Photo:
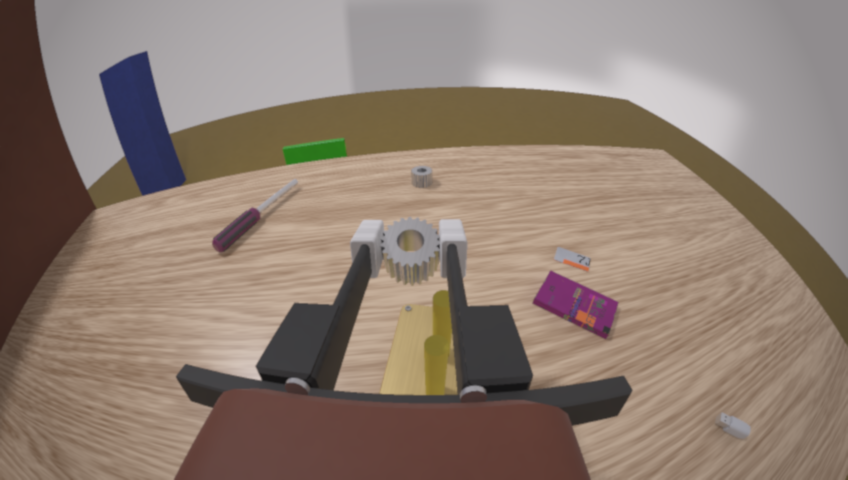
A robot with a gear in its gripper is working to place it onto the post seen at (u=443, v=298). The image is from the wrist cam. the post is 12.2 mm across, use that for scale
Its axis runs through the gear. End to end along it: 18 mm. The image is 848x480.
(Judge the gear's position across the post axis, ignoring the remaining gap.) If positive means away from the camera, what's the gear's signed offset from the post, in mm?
+3.8 mm
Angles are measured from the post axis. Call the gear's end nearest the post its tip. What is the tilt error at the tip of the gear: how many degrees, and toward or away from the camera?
15° away from the camera
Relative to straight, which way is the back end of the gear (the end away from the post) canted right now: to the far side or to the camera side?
Camera side
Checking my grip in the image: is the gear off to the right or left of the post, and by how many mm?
Left, 16.6 mm
